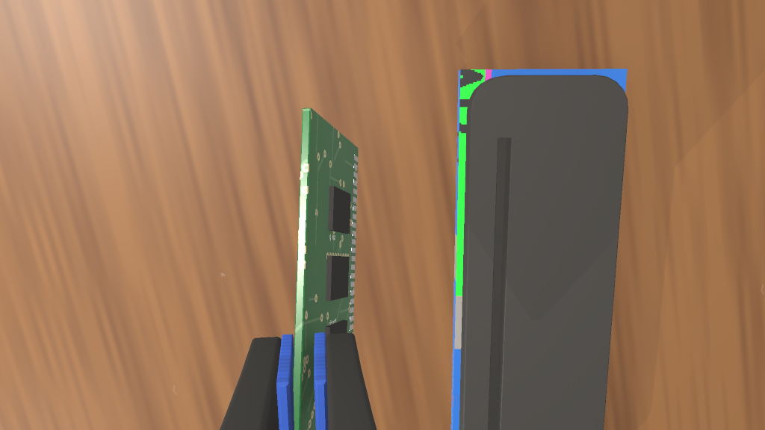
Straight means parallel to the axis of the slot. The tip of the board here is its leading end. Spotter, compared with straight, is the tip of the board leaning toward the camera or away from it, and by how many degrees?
Away from the camera, 18°
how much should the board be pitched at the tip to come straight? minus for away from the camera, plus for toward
+18°
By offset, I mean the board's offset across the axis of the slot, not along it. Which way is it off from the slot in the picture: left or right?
Left
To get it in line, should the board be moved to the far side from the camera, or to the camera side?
To the far side from the camera, 8 mm.
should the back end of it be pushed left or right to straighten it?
right
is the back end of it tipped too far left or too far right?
left
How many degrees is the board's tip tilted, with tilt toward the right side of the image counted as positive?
8°
